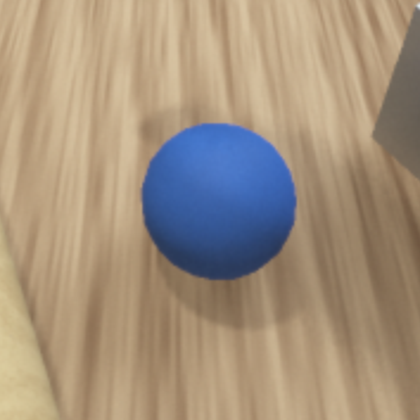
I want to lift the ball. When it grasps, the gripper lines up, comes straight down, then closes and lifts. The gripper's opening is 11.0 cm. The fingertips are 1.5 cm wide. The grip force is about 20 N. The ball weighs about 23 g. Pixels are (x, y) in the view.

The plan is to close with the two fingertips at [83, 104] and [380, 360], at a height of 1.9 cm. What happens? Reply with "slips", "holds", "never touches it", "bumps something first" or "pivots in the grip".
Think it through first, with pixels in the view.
Way in: clear.
The fingers overlap it by 2.3 cm from their tips.
Width at the pads: 4.1 cm
Once gripped, the pads press on it head-on.
Weight: about 23 g
Center of mass: [217, 199], 0.4 cm horizontally from the middle of where it's gripped
The pads can hold that.
Answer: holds
